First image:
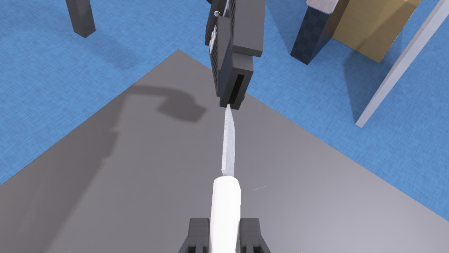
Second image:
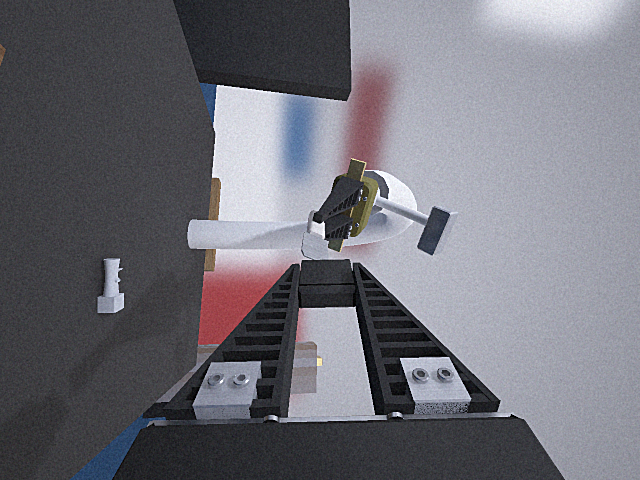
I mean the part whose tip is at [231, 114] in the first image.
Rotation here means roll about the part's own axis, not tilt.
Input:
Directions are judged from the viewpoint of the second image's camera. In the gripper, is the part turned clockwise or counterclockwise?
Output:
Clockwise
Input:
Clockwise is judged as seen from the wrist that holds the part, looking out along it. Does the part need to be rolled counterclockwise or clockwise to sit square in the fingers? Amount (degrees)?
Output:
Clockwise, 10.8°
